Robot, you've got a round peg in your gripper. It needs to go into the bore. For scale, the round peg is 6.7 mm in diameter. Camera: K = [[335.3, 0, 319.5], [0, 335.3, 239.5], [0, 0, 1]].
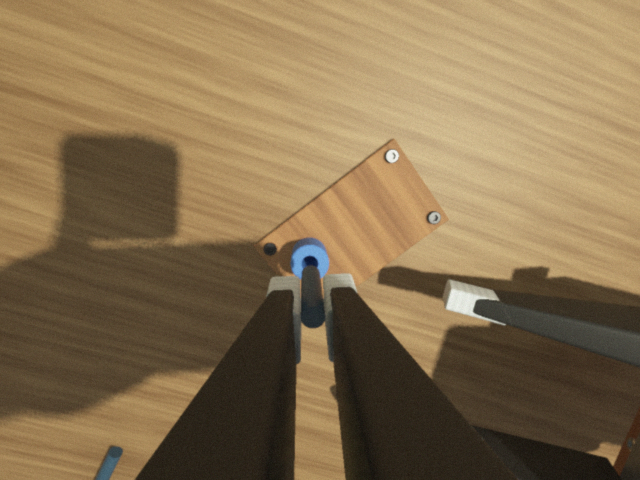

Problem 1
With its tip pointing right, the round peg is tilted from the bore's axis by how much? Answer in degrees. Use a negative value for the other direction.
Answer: 0.1

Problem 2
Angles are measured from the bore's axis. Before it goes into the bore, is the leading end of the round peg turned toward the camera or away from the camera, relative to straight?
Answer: toward

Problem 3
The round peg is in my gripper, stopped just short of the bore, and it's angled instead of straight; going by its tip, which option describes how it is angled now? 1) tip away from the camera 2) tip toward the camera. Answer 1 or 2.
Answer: 2

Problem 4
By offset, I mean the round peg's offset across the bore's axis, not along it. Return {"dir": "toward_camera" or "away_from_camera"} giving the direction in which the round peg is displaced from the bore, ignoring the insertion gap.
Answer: {"dir": "toward_camera"}

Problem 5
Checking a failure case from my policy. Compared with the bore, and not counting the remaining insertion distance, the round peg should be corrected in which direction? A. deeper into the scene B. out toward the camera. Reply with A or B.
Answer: A

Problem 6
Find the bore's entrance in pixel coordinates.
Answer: (309, 263)

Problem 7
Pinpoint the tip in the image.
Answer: (310, 274)

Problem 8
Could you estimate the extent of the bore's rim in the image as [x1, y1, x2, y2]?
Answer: [301, 255, 318, 272]

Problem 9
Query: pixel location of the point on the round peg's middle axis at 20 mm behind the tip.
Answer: (312, 300)

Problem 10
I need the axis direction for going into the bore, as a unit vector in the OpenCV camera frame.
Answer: [-0.04, -0.21, 0.98]

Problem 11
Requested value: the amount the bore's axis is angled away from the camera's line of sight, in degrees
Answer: 16.1

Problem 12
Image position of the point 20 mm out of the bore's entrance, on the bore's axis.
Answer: (310, 279)

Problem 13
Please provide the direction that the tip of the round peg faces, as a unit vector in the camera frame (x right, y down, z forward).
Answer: [-0.05, -0.28, 0.96]

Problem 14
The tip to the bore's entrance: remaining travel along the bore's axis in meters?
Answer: 0.022 m

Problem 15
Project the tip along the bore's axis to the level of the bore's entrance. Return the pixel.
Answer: (309, 257)
